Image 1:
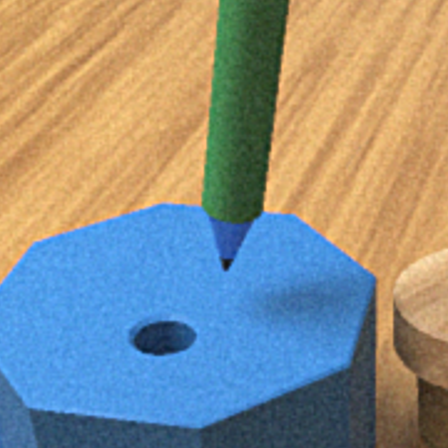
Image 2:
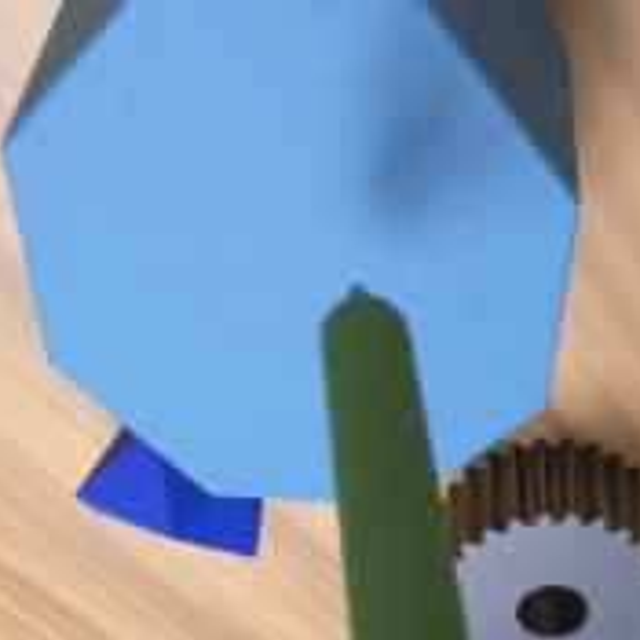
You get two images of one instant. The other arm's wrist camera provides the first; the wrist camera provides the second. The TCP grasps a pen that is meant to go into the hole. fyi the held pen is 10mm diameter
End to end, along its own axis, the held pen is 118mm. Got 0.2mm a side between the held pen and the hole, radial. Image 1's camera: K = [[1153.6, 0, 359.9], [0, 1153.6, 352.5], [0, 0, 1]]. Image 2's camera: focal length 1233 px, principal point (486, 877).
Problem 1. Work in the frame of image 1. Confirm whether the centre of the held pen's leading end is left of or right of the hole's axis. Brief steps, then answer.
Leading end at (225, 269), hole at (164, 334)
Gap along the axis ≈ 7.7 mm
Pushed straight in, it lands at (228, 307)
Its miss has a component of 66.4 px right
Scale that way ≈ 5.98 px/mm
Offset = 66.4 / 5.98 = 11.1 mm
Answer: right

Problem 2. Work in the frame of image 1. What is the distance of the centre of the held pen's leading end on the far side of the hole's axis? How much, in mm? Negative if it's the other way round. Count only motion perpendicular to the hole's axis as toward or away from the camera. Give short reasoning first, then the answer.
Image 1: leading end at (225, 269), hole at (164, 334)
Image 2: leading end at (357, 286), hole at (367, 347)
Let g be the gap along the axis, d the offset away from image 1's camera, and s the offset to the right in image 1
s ≈ 11.1 mm
In image 1 it looks 9.6 mm out along the axis: 0.82 g + 0.57 d - 0.02 s = 9.6
In image 2 it looks -1.7 mm across the axis (right is positive): -0.93 d + 0.36 s = -1.7
Solving: g = 7.7 mm, d = 6.1 mm
Answer: +6.1

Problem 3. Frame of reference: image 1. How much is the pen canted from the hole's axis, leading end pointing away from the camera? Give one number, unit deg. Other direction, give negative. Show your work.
If it were straight, the pen would be seen about 58° from end-on
It's seen about 55° from end-on
Its back end leans 58 - 55 = 3° towards the camera, so its leading end points away from the camera
Answer: +3

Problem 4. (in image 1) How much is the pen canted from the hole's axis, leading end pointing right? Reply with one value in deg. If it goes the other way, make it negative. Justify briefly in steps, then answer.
Leading end at (225, 269)
30 mm back along its center line: (242, 107)
If it were straight, that would be at (212, 101)
The difference has a component of 29.4 px right
At about 6.61 px/mm, that's 29.4 / 6.61 = 4.4 mm
Its back end leans asin(4.4 / 30) = 8° that way, so its leading end points left
Answer: -8
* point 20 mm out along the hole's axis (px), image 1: (151, 229)
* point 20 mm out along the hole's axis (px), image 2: (358, 447)
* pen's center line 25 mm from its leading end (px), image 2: (374, 401)
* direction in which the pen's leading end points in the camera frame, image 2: [-0.14, -0.77, 0.62]
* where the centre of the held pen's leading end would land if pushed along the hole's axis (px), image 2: (361, 250)

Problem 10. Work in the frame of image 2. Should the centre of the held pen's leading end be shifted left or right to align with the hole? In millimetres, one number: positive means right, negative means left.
+1.9

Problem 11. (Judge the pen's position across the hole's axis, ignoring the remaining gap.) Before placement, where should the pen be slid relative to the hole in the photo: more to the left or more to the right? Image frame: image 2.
It should be slid more to the right.
